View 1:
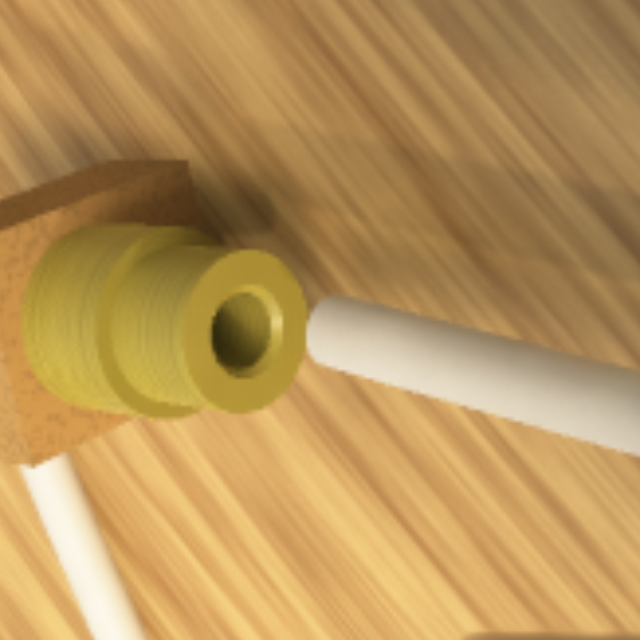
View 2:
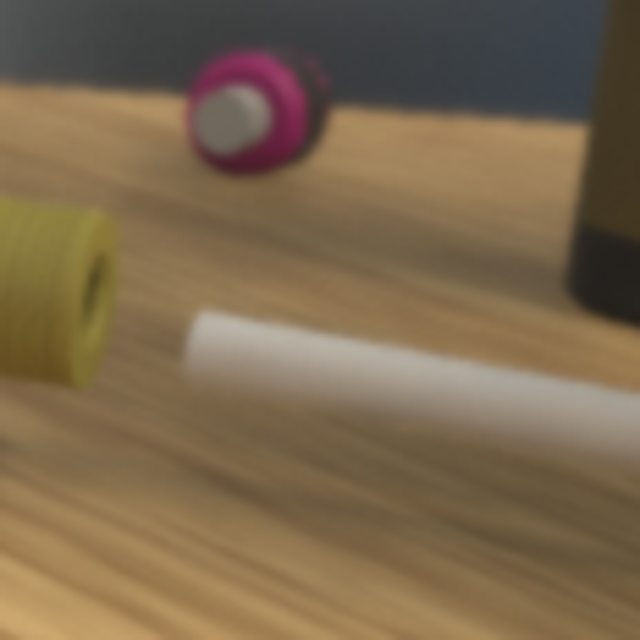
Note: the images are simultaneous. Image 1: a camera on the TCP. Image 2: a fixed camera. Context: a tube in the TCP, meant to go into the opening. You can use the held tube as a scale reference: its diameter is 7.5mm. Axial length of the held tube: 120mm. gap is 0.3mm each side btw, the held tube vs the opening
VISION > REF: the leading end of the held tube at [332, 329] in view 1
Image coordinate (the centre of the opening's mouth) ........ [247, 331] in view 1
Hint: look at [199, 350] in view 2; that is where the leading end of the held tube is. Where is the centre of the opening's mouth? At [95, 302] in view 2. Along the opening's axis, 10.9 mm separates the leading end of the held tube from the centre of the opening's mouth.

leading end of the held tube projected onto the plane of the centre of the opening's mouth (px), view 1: [268, 323]

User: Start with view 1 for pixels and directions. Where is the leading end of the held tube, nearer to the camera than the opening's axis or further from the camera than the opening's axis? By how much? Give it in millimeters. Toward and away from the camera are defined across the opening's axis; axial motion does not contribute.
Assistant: 2.8 mm further
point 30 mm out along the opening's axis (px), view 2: [395, 351]
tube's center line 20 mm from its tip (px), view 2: [393, 388]

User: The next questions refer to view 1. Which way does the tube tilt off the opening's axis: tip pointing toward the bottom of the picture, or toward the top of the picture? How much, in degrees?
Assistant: 6.2 degrees up

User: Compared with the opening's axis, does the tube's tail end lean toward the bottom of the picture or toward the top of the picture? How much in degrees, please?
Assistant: 6.2 degrees down

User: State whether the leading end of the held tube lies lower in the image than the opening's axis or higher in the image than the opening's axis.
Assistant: higher
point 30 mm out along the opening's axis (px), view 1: [437, 352]
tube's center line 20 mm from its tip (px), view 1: [470, 367]
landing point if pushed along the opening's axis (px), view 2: [91, 333]
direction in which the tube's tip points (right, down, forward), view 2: [-0.92, -0.24, 0.31]

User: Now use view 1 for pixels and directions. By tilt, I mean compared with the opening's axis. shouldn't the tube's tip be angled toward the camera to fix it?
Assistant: no

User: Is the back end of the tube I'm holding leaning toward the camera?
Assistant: No.
